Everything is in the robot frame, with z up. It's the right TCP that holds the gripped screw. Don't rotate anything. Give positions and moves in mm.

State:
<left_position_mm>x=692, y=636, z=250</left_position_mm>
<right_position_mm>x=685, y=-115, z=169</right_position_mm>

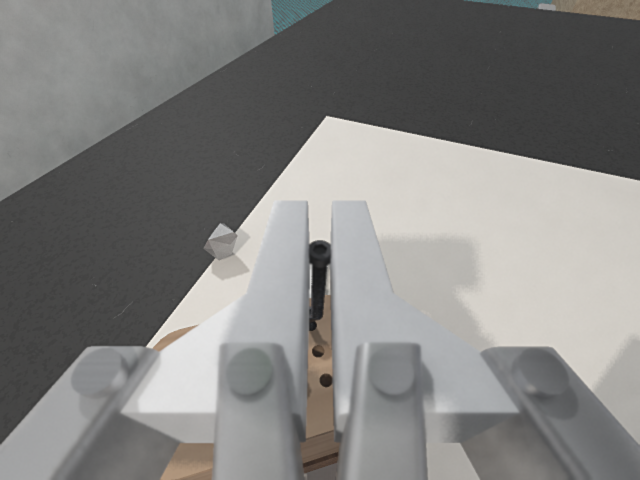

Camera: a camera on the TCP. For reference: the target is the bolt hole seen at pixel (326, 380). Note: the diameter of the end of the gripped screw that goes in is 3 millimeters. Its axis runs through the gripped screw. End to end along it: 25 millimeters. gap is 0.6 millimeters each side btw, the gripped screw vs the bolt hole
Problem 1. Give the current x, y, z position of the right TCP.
x=685, y=-115, z=169
